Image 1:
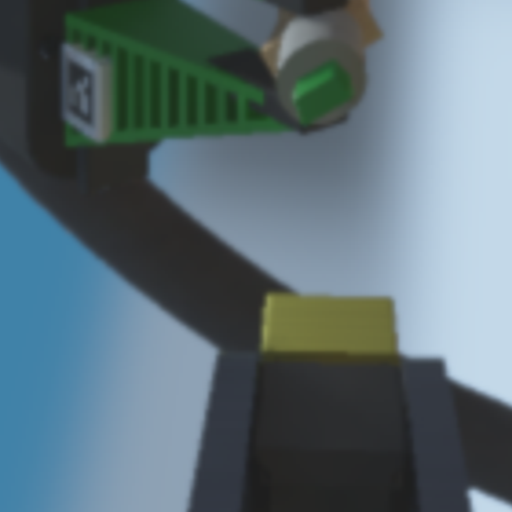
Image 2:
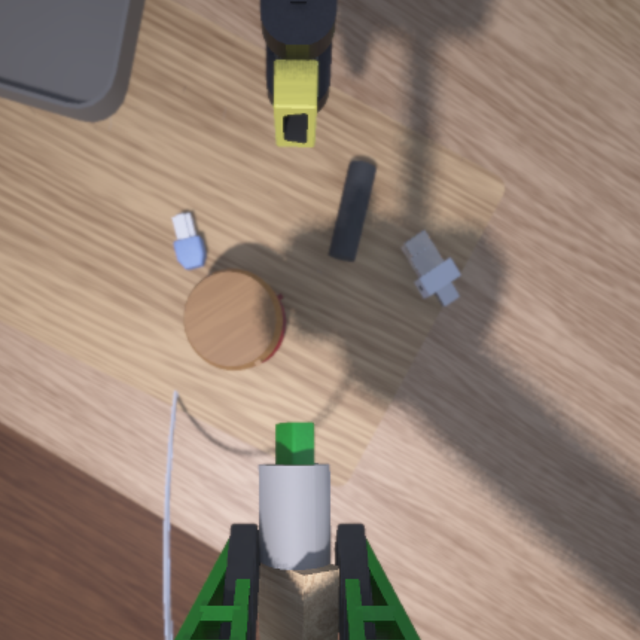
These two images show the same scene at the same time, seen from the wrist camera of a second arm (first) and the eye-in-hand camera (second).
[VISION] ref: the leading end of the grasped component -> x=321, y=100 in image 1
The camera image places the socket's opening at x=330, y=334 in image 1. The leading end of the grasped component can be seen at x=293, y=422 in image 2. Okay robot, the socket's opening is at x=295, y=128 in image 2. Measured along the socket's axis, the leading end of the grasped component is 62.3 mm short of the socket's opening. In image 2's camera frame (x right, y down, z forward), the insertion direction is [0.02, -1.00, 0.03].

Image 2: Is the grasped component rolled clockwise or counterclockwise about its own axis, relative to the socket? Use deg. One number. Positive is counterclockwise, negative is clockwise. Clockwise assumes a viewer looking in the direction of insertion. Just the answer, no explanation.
-31
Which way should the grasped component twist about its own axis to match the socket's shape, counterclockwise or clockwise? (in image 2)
Counterclockwise
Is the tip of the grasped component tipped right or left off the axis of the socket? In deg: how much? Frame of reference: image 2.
2° left
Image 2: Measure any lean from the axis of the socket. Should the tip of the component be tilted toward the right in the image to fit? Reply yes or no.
yes
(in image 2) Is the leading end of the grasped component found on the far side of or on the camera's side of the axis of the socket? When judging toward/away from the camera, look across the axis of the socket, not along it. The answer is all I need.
Camera's side
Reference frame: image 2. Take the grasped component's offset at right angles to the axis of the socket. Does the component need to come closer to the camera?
No.
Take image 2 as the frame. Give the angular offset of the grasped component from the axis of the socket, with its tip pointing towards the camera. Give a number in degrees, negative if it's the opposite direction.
0
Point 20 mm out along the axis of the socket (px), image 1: x=330, y=232
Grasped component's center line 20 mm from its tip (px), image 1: x=322, y=58
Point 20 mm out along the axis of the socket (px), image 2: x=293, y=222
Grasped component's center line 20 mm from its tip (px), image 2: x=294, y=520
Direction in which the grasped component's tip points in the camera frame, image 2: [-0.01, -1.00, 0.03]
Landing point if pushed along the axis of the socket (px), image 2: x=300, y=123
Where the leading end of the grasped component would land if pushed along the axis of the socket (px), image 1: x=315, y=345
